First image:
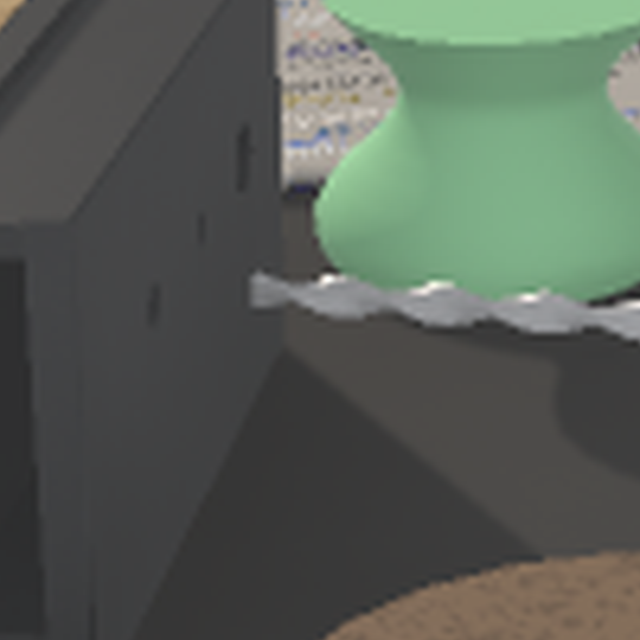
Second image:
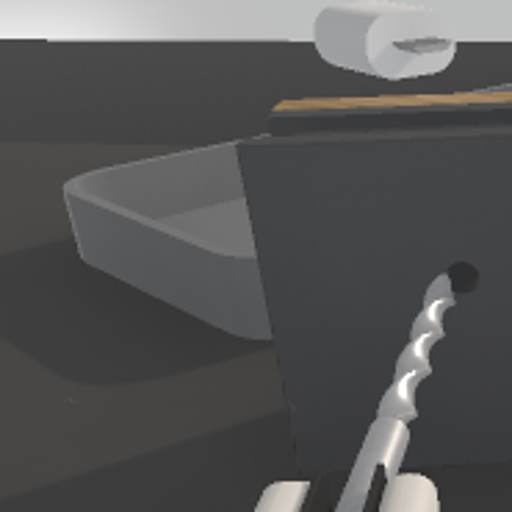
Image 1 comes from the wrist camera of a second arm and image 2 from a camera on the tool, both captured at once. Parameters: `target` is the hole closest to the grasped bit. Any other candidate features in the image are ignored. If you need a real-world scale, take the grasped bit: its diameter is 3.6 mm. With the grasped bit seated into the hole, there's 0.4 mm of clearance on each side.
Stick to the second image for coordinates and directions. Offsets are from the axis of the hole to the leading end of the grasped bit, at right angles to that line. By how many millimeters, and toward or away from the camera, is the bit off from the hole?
2.0 mm toward the camera.
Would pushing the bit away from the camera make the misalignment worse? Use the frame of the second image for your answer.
No
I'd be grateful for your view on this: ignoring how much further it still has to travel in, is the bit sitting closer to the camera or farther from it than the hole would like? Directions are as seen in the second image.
closer
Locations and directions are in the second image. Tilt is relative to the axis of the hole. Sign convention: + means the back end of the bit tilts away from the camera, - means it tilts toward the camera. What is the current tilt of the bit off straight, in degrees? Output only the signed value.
+2
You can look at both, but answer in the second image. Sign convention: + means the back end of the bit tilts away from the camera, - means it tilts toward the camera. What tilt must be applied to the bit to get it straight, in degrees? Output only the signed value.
-2
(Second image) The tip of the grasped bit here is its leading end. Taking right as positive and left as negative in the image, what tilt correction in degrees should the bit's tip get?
-2°
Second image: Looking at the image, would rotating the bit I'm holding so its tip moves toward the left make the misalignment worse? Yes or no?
No
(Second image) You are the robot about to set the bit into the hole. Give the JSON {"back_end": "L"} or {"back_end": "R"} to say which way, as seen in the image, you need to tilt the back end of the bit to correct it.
{"back_end": "R"}
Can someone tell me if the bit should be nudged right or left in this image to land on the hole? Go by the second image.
It should be nudged right.
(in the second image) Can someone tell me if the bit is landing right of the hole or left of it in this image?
It's landing left of it.
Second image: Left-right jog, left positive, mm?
-1.8 mm
